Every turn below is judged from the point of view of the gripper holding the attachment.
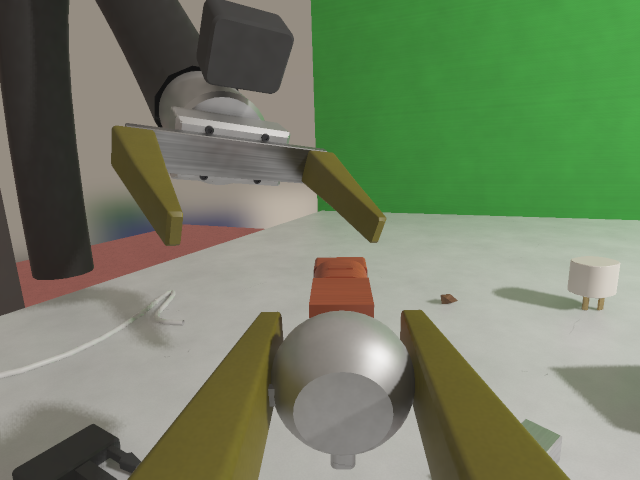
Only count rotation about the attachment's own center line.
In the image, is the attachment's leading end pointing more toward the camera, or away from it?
Away
